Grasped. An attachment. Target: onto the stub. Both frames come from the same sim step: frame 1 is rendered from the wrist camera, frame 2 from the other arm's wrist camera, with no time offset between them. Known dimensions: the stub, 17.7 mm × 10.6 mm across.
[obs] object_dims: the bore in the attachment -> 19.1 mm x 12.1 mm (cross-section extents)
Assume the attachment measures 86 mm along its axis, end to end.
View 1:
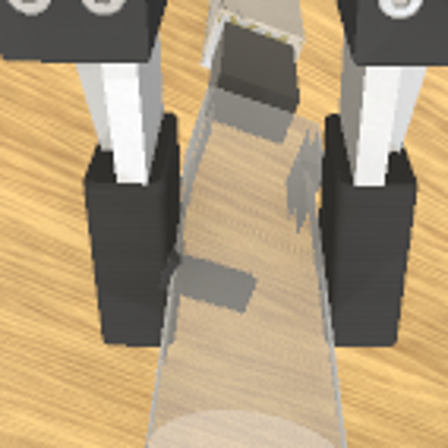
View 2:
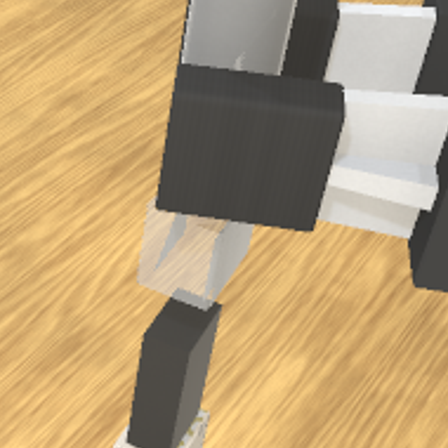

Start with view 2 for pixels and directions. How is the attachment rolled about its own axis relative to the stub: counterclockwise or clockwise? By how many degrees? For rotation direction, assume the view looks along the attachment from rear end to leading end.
0°
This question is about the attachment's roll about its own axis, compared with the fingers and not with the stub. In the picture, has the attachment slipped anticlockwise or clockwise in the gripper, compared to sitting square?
clockwise
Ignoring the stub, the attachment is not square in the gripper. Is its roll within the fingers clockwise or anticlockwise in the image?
Clockwise
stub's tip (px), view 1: (251, 109)
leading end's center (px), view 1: (251, 139)
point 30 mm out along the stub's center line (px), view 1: (251, 174)
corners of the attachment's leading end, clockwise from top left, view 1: (208, 83), (320, 122), (291, 190), (184, 156)
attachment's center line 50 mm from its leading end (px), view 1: (250, 284)
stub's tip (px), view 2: (183, 319)
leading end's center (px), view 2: (193, 266)
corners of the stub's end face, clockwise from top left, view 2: (177, 287), (222, 304), (189, 353), (143, 334)
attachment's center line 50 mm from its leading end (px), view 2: (234, 50)
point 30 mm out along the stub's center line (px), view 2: (204, 207)
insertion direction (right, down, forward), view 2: [-0.03, 0.75, 0.66]
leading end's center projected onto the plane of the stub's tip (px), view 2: (183, 318)
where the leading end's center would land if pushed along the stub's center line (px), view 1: (251, 109)
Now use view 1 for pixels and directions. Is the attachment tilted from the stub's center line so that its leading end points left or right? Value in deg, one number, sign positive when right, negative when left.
0
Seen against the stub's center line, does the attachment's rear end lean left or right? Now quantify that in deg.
0°
